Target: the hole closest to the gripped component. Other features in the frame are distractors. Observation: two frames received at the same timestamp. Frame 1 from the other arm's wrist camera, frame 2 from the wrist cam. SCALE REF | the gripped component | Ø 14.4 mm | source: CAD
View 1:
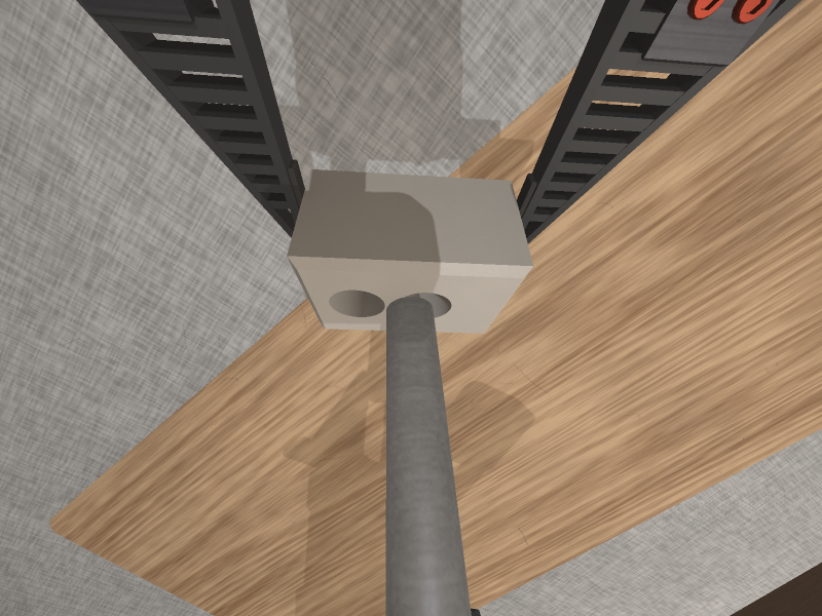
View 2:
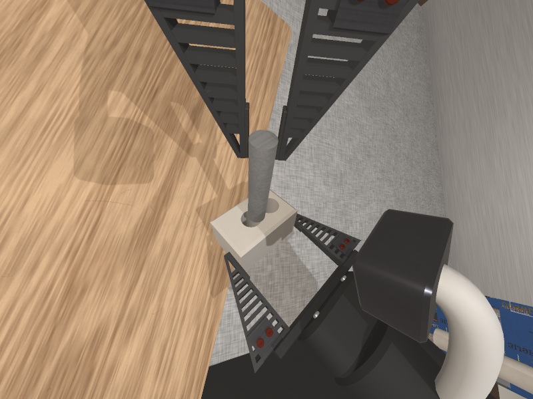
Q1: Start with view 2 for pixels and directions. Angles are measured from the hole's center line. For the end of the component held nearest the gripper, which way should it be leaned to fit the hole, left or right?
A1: left

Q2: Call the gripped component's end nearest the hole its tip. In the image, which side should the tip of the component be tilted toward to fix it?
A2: Right

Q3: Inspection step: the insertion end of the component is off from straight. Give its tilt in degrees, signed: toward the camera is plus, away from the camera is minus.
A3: -8.2°

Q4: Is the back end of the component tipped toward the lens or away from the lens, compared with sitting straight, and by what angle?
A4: Toward the lens, 8.2°

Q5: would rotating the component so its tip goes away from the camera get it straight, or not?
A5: no

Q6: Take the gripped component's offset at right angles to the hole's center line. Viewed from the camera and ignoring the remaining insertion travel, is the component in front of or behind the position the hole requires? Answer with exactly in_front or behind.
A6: behind

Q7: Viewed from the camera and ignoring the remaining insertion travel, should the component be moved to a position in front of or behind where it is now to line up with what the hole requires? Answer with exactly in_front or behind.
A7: in_front

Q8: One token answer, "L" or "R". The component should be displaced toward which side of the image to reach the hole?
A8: L

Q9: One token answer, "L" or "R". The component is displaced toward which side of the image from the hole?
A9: R
